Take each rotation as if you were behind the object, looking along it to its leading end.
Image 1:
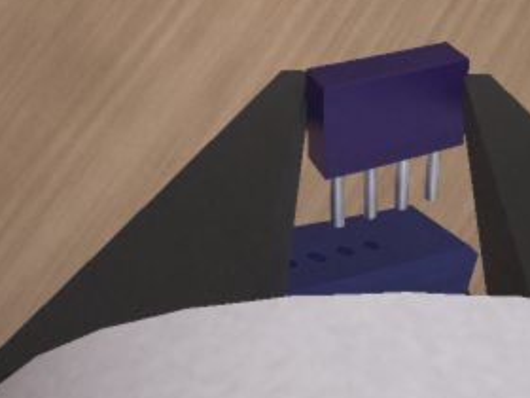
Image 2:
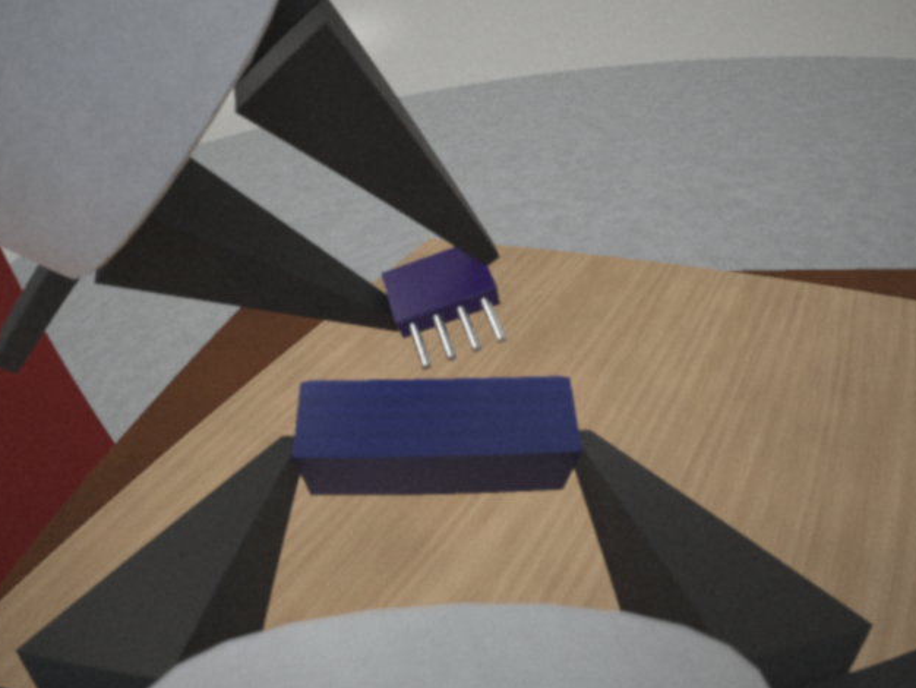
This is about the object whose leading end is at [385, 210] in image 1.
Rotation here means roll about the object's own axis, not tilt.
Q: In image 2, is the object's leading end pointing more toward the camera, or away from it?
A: Toward
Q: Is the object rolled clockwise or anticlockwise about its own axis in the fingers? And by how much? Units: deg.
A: Anticlockwise, 26.6 degrees
